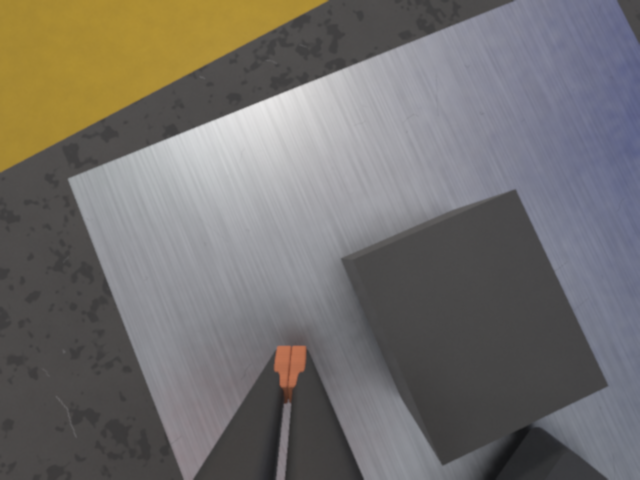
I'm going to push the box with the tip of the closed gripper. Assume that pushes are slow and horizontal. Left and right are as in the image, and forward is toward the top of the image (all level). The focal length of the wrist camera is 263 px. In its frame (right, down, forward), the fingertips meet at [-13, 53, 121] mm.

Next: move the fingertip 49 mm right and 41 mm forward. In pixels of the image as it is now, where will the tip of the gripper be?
[394, 264]

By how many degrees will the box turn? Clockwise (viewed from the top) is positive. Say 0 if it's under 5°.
18
